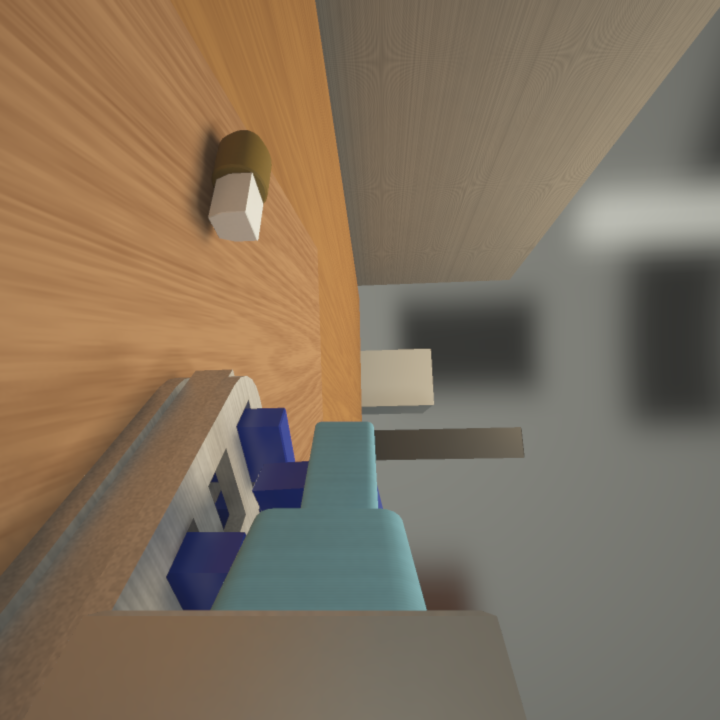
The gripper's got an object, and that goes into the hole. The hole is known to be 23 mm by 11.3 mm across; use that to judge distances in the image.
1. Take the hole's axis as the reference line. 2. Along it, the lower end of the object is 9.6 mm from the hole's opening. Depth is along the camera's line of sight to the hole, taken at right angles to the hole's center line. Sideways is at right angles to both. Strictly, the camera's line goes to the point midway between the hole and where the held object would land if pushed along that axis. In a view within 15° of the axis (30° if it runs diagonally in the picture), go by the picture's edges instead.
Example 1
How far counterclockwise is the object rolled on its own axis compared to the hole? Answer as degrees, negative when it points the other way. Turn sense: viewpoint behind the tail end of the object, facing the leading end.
-1
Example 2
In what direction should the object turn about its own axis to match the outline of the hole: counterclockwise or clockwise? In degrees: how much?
Counterclockwise, 1°
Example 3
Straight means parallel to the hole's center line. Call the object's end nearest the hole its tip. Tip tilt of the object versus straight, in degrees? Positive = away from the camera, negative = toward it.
+10°
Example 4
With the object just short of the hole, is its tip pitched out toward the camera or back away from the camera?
Back away from the camera
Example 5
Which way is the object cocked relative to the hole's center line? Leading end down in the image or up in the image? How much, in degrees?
Down, 2°
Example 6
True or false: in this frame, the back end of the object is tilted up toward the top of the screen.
True
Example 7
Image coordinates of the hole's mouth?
(229, 502)
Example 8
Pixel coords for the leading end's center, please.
(270, 507)
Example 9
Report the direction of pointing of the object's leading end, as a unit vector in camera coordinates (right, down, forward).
[-0.97, 0.12, 0.19]
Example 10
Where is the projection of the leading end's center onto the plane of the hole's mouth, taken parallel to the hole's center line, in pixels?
(229, 507)
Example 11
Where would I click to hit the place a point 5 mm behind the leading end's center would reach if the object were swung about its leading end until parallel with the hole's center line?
(291, 507)
